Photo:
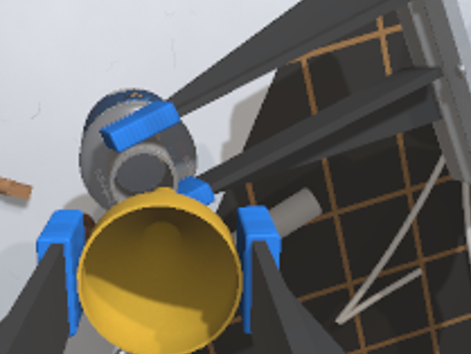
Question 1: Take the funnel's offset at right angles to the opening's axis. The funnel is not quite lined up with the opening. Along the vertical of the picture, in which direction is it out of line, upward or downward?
Downward
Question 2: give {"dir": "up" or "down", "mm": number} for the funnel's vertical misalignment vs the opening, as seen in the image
{"dir": "down", "mm": 3.6}
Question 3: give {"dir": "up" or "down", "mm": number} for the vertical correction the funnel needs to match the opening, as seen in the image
{"dir": "up", "mm": 3.6}
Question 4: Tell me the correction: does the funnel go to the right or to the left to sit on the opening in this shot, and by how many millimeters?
To the left, 5.7 millimeters
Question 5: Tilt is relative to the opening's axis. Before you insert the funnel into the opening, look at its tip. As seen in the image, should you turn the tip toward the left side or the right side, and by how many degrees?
The left side, 5 degrees
